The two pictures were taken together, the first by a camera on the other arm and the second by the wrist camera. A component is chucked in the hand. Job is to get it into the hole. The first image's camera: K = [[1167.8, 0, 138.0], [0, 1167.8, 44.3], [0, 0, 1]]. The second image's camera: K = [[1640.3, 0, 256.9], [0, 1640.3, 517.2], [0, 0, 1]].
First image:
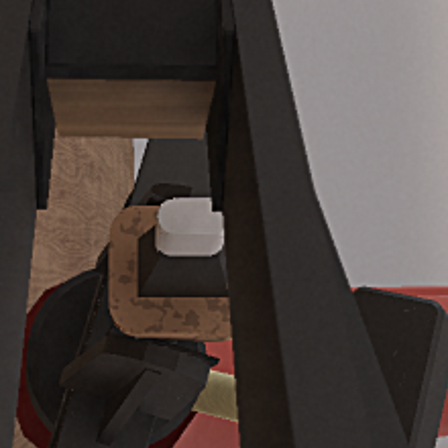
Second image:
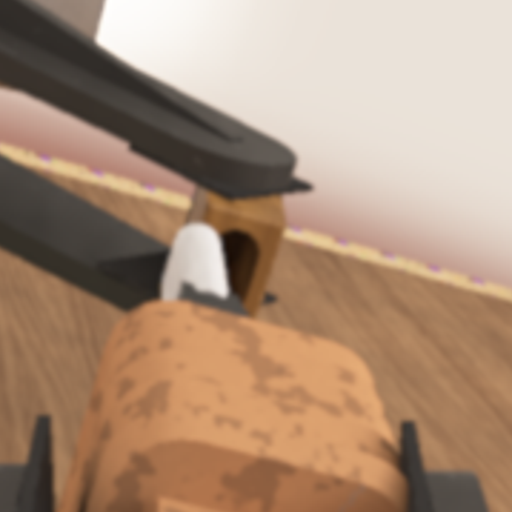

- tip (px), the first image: [194, 216]
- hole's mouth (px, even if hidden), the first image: [131, 93]
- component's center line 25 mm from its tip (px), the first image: [188, 244]
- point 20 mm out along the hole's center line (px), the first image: [130, 140]
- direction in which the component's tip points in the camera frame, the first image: [-0.01, -0.31, -0.95]
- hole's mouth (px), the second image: [229, 271]
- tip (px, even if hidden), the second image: [189, 266]
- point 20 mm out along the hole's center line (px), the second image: [232, 325]
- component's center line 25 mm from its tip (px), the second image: [198, 346]
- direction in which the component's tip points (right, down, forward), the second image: [-0.07, -0.45, 0.89]
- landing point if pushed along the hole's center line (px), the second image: [190, 192]
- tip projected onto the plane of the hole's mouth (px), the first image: [209, 161]
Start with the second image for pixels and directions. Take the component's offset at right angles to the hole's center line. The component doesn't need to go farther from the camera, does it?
Yes, it does.
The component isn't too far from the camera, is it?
No, it isn't.
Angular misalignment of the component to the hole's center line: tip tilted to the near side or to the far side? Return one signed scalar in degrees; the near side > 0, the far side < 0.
0
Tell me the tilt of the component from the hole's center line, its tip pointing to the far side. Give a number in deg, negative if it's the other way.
0
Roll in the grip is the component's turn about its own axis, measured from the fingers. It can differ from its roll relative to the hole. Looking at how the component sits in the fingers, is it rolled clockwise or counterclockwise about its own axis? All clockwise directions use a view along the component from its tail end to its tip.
clockwise
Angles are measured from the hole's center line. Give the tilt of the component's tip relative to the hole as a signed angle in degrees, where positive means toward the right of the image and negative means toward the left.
-2°
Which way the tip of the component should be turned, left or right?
It should be turned to the right.
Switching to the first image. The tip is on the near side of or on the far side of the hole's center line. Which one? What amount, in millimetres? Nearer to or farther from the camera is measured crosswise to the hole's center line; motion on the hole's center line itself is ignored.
6.7 mm to the near side
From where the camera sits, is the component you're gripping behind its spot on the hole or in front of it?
In front
